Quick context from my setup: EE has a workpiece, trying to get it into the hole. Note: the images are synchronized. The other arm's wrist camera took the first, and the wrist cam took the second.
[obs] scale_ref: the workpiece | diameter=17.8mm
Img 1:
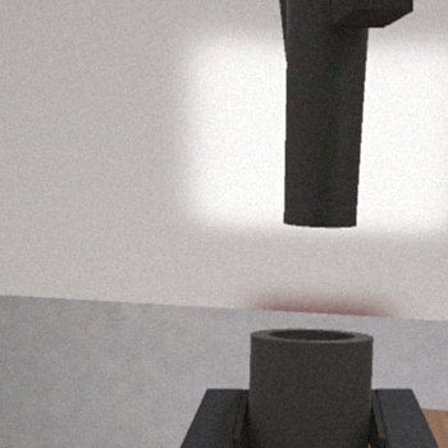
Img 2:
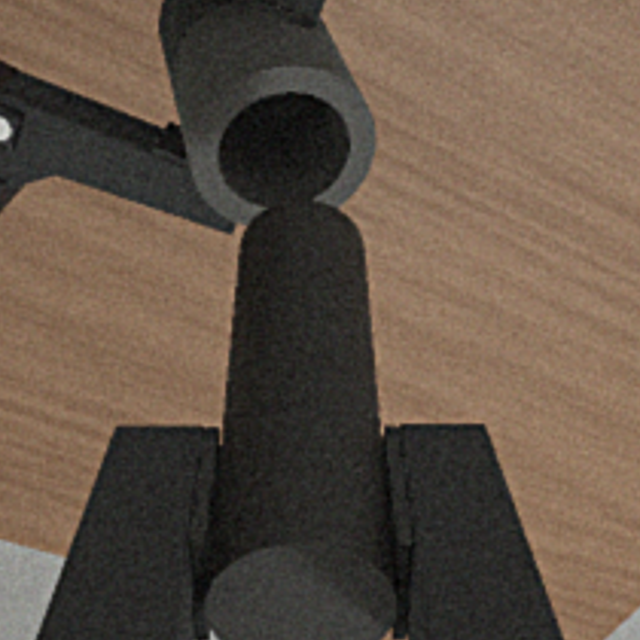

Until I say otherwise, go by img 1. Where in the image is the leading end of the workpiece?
[319, 224]
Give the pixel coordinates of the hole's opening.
[312, 334]
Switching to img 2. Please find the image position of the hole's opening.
[284, 152]
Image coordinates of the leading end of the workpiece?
[302, 253]
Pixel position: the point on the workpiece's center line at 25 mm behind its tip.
[301, 365]
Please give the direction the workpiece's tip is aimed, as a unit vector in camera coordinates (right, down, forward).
[-0.03, -0.53, 0.84]
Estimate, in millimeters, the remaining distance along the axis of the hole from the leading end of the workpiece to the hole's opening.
27.2 mm
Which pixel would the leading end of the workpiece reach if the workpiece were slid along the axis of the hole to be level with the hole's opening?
[267, 153]
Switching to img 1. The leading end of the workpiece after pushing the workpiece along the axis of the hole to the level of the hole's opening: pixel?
[316, 336]
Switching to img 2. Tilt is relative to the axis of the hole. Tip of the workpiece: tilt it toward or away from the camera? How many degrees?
Toward, 8°
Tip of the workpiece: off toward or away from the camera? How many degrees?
Away, 8°
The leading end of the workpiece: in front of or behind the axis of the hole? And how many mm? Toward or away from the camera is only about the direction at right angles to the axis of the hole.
In front, 0.8 mm
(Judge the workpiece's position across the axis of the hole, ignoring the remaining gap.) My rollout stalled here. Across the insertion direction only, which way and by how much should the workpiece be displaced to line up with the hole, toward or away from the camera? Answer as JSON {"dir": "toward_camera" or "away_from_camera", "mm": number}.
{"dir": "away_from_camera", "mm": 0.8}
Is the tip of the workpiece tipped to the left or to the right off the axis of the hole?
Right
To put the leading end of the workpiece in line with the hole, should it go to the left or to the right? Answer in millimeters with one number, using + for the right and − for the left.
2.8
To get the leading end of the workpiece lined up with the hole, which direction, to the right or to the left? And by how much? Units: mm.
Right, 2.8 mm
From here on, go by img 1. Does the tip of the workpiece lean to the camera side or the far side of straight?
It leans to the far side, by 13°.
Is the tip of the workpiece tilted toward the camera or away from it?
away
